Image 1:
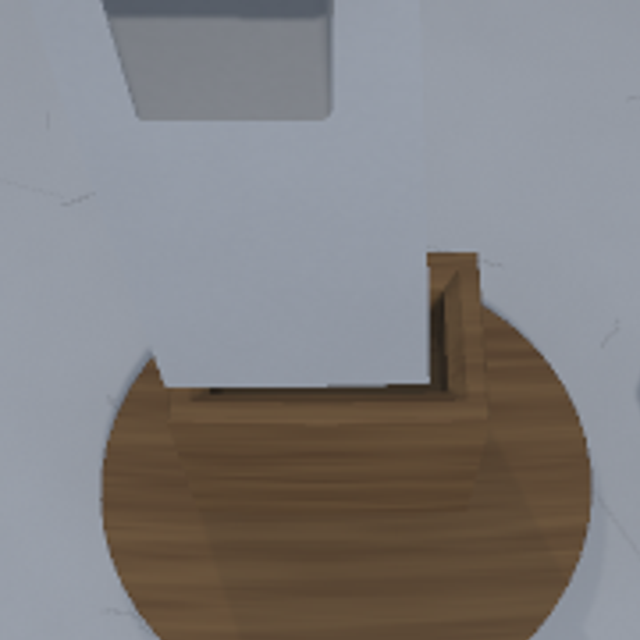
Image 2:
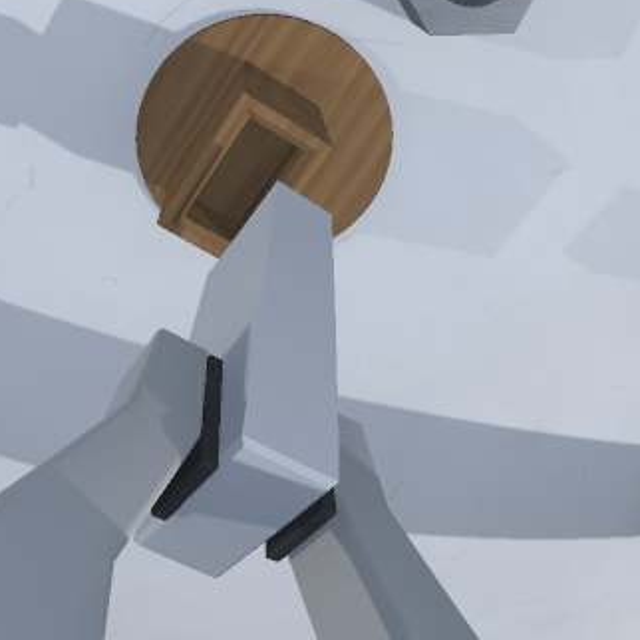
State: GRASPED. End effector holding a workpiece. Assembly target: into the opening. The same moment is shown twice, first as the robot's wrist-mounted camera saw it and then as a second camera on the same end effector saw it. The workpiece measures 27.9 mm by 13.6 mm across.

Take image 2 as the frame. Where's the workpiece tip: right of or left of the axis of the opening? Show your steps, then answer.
Leading end at [267, 243], opening at [242, 187]
Gap along the axis ≈ 14.5 mm
Pushed straight in, it lands at [266, 214]
Its miss has a component of 22.5 px right
Scale that way ≈ 4.29 px/mm
Offset = 22.5 / 4.29 = 5.2 mm
Answer: right
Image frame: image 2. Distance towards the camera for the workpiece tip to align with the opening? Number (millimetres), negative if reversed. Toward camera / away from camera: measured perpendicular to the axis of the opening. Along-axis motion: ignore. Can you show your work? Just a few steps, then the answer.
Image 2: leading end at [267, 243], opening at [242, 187]
Image 1: leading end at [299, 338], opening at [328, 334]
Let g be the gap along the axis, d the offset away from image 2's camera, and s the offset to the right in image 2
s ≈ 5.2 mm
In image 2 it looks 12.1 mm out along the axis: 0.4 g + 0.92 d - 0.04 s = 12.1
In image 1 it looks -0.3 mm out along the axis: 0.48 g - 0.46 d - 0.75 s = -0.3
Solving: g = 14.3 mm, d = 7.1 mm
Answer: 7.1
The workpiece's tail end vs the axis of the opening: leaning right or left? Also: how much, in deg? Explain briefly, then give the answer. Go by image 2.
Leading end at [267, 243]
50 mm back along its center line: [245, 400]
If it were straight, that would be at [277, 399]
The difference has a component of 32.3 px left
At about 6.62 px/mm, that's 32.3 / 6.62 = 4.9 mm
Its tail end leans asin(4.9 / 50) = 6° that way, so its leading end points right
Answer: 6 degrees left
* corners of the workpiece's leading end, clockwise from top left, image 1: [186, 296], [417, 290], [421, 380], [175, 385]
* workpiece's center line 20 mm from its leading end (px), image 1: [278, 226]
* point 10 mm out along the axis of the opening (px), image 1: [327, 293]
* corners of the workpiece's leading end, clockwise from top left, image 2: [279, 183], [325, 213], [257, 298], [213, 272]
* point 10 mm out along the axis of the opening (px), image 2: [242, 206]
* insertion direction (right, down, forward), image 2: [-0.02, -0.37, 0.93]
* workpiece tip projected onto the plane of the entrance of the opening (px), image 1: [304, 394]
